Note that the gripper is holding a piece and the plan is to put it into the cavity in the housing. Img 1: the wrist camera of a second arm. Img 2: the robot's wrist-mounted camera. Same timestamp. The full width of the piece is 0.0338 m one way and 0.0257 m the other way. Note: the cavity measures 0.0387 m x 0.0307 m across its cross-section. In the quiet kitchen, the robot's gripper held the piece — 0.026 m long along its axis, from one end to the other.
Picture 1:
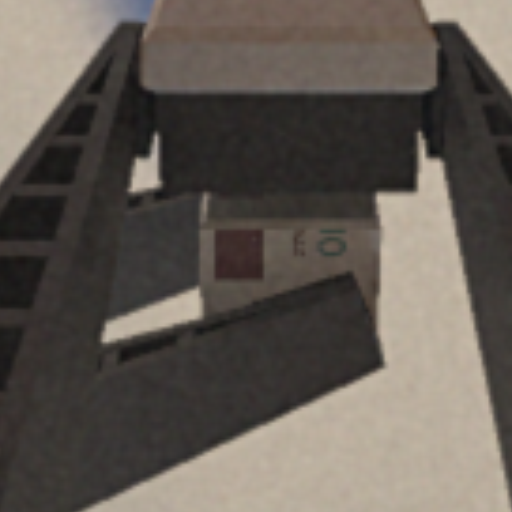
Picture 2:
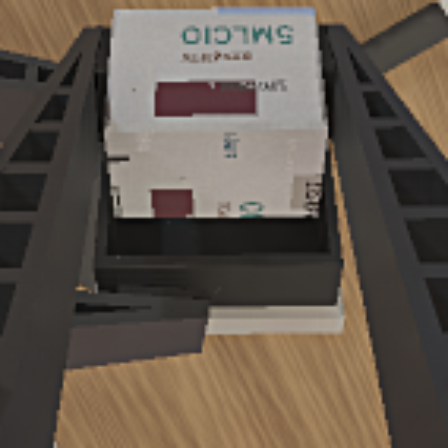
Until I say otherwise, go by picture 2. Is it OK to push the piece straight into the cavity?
Yes. It's lined up and straight, so slide it straight in.
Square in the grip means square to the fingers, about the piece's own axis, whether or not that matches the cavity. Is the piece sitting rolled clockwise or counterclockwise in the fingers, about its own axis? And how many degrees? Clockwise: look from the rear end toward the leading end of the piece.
0°
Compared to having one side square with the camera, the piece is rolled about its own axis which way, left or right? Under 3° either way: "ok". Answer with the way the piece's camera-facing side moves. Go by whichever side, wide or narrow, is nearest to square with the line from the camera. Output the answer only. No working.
ok
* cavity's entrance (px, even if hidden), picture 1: (288, 128)
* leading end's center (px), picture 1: (289, 169)
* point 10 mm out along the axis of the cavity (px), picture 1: (287, 187)
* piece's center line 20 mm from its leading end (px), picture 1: (289, 281)
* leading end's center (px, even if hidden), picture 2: (215, 157)
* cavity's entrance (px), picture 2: (216, 180)
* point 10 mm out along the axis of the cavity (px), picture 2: (216, 148)
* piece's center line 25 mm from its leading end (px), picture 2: (214, 65)
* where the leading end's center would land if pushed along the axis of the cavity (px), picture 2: (215, 179)
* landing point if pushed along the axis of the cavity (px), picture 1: (289, 129)
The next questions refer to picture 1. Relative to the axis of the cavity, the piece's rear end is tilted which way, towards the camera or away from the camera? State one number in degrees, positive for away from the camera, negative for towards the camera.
0
